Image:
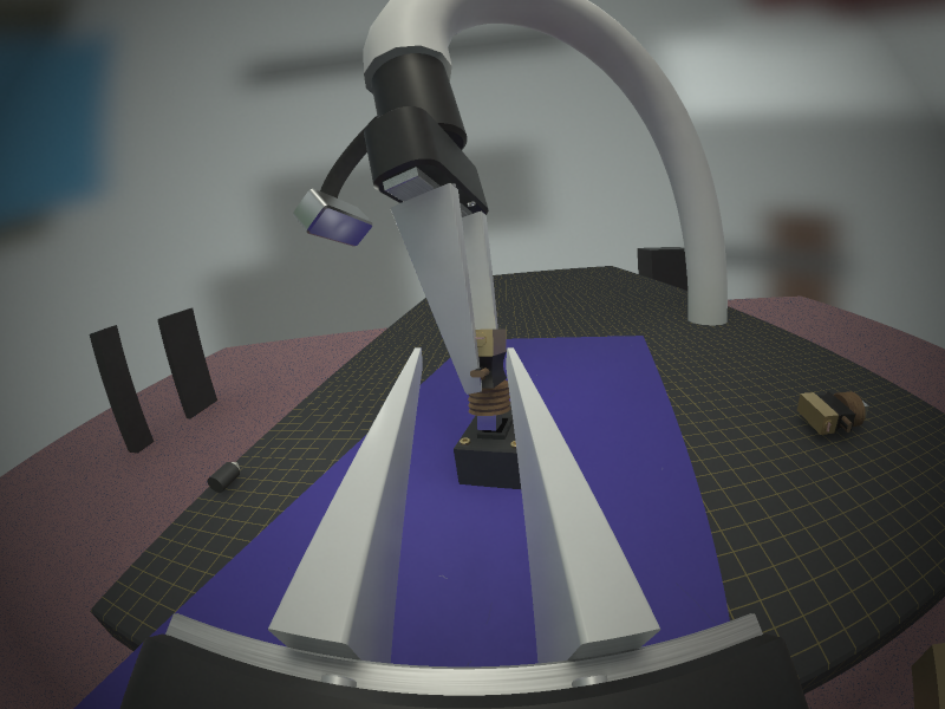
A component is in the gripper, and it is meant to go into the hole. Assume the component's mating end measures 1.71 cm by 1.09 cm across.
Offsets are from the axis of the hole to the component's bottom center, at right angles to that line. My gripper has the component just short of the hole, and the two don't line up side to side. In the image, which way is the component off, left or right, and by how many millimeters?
Left, 3.2 mm

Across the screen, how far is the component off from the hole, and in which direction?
3.2 mm to the left

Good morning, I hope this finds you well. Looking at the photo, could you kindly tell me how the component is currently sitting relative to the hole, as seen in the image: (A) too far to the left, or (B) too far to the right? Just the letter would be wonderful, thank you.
A

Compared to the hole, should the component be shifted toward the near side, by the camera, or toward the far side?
Toward the far side, 6.2 mm.

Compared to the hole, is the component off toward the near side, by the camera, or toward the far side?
Toward the near side, 6.2 mm.

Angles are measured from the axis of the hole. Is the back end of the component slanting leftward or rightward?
It slants rightward.

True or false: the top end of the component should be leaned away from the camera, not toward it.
False

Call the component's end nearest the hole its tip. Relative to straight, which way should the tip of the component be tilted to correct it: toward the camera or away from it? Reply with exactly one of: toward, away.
away
